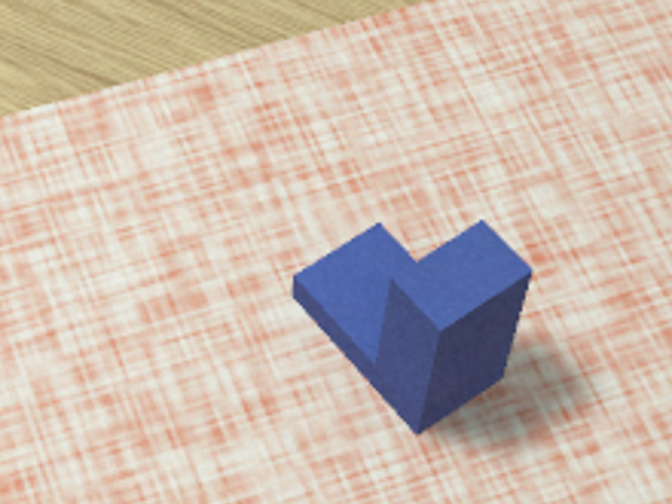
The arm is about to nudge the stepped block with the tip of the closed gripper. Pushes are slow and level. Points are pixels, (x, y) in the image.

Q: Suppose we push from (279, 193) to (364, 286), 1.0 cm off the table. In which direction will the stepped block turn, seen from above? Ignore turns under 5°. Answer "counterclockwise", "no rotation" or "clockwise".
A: no rotation
